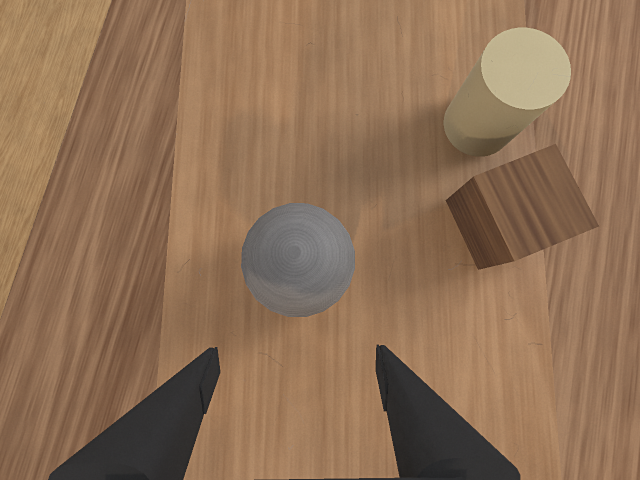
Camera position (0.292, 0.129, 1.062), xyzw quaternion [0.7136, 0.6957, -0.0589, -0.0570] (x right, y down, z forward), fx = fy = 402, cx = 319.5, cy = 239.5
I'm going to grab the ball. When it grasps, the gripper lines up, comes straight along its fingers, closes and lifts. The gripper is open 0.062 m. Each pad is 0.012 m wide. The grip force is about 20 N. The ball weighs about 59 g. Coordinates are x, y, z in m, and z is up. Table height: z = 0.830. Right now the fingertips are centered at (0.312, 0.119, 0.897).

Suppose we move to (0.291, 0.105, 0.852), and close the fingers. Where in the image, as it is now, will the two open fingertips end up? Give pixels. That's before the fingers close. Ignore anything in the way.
(215, 305) and (335, 304)

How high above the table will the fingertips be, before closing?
0.022 m

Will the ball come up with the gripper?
No.
